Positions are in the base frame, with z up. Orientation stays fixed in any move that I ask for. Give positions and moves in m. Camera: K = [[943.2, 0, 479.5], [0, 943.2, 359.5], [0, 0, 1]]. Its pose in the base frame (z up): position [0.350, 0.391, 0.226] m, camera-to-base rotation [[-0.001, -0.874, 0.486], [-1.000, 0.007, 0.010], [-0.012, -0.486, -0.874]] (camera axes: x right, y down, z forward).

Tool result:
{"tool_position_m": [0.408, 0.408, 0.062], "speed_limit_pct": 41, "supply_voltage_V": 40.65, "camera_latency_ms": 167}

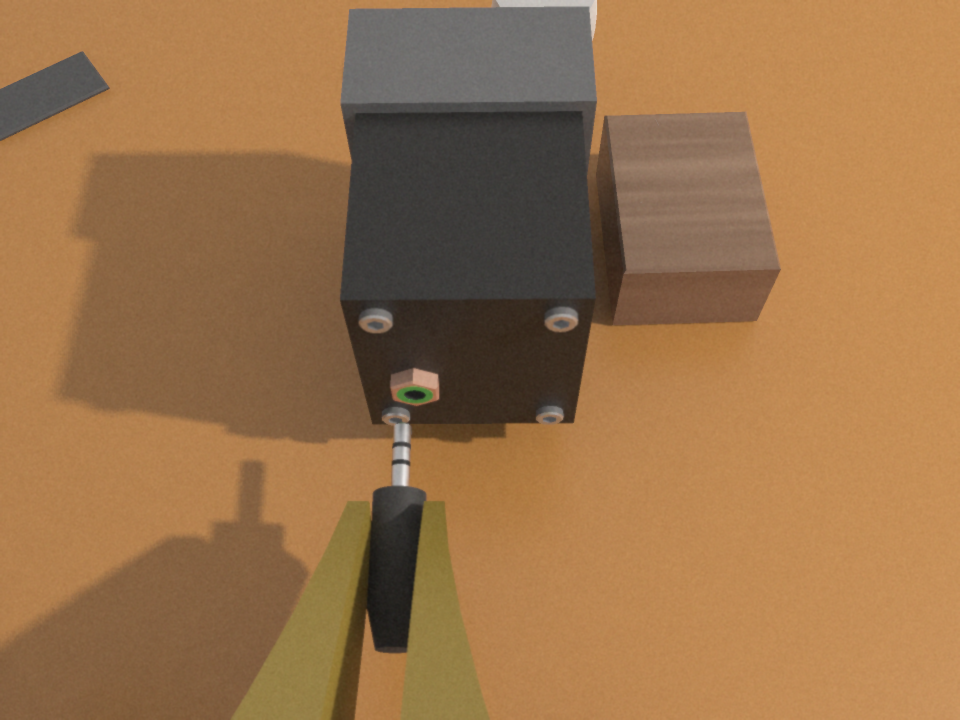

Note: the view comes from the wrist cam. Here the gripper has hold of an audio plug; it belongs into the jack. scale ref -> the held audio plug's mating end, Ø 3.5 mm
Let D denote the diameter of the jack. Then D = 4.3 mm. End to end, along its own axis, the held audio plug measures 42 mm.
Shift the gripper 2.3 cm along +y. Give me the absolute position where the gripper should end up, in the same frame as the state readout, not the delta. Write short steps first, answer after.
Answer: Now at [0.408, 0.408, 0.062]
Move by [0.000, 0.023, 0.000]
x: 0.408 + 0.000 = 0.408
y: 0.408 + 0.023 = 0.431
z: 0.062 + 0.000 = 0.062
Answer: [0.408, 0.431, 0.062]

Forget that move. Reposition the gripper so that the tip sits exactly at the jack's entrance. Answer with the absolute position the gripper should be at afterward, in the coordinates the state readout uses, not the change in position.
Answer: [0.413, 0.406, 0.064]

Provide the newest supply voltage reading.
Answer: 40.65 V
